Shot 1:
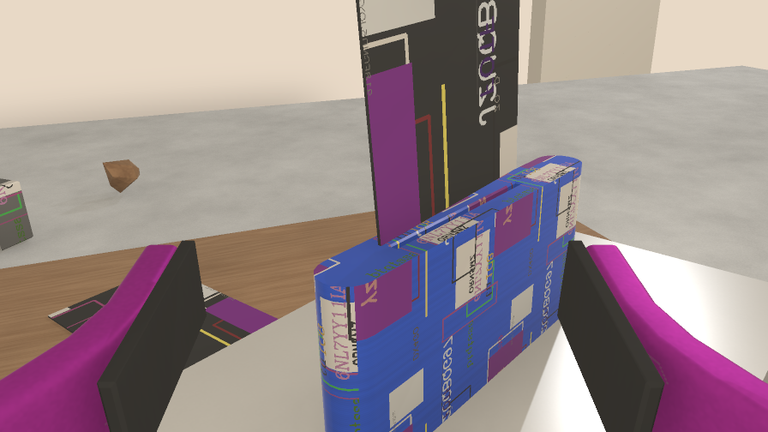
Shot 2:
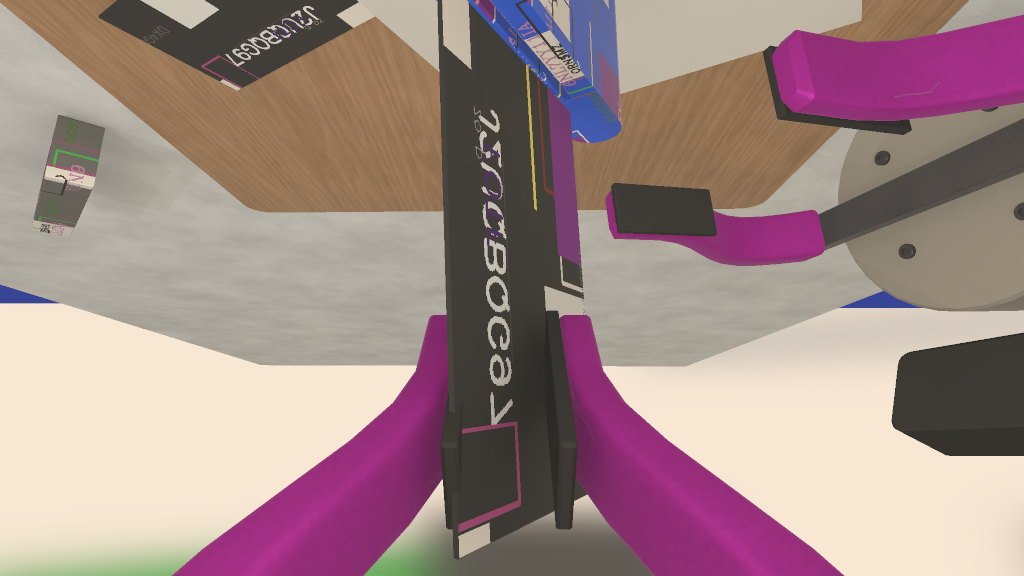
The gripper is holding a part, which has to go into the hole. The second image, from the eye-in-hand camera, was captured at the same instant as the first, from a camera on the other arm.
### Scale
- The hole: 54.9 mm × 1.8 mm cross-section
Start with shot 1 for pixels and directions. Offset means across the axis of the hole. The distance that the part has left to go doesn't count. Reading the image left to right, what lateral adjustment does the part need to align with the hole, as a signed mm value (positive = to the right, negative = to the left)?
+2.2 mm
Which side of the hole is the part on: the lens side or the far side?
the lens side
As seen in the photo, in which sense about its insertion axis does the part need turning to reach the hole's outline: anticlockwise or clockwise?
anticlockwise
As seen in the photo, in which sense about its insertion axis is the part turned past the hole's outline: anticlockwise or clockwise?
clockwise
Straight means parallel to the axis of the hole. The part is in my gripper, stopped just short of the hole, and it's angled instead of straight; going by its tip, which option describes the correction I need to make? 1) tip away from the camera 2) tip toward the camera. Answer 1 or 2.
2
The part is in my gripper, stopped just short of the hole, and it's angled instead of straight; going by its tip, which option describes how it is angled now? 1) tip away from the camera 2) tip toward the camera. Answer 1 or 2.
1
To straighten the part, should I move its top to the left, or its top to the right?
Top to the right
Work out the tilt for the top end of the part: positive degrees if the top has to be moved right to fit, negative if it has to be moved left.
+3°
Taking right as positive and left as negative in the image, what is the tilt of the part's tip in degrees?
3°
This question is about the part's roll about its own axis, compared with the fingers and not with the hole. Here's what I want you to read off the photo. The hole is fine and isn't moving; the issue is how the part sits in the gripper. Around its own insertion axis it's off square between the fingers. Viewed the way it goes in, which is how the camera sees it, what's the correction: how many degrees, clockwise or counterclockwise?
28 degrees clockwise
